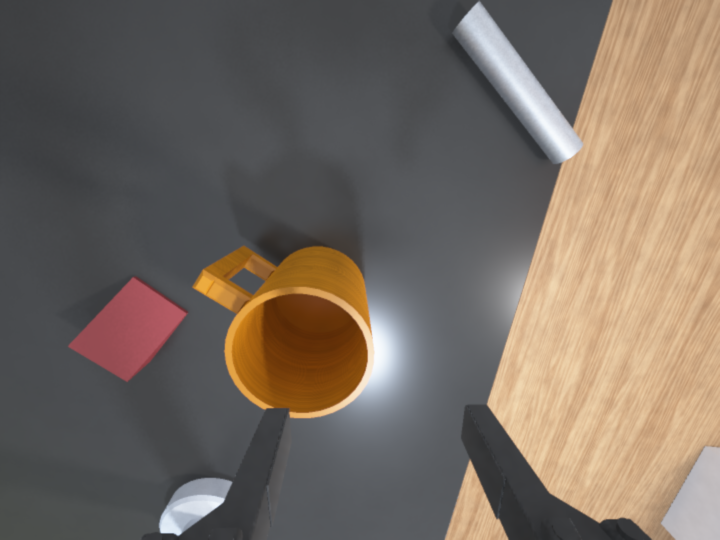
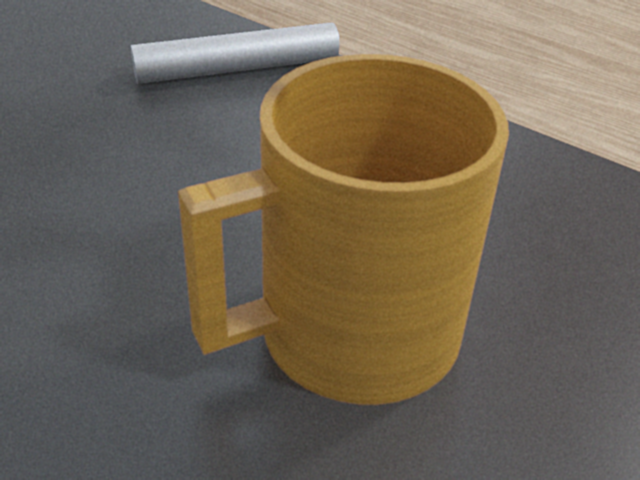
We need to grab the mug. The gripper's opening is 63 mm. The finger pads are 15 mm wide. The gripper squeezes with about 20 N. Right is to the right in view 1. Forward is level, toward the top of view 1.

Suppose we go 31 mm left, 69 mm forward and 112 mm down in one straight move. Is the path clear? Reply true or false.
false
